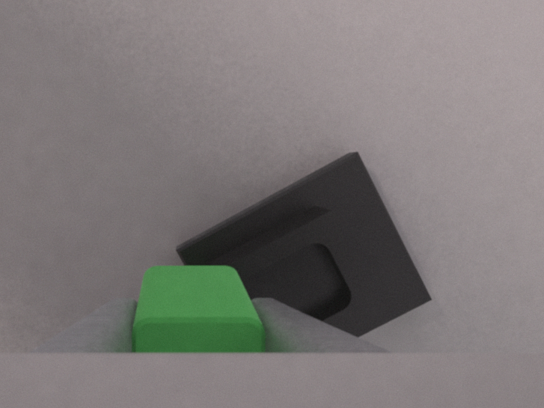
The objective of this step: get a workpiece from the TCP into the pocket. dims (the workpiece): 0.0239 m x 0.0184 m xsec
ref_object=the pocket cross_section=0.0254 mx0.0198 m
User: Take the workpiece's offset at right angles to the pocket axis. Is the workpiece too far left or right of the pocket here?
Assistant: left

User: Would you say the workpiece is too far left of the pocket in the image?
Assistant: Yes

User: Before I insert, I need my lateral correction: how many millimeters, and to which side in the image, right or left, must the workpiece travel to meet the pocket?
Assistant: 28.1 mm, right

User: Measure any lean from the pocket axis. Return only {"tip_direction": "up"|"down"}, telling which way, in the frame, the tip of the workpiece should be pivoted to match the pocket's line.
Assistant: {"tip_direction": "down"}

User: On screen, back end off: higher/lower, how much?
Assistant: Lower, 3.2°

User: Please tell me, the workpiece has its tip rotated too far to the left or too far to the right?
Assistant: Too far to the left.

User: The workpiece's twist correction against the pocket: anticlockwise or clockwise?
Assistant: The twist correction is anticlockwise.
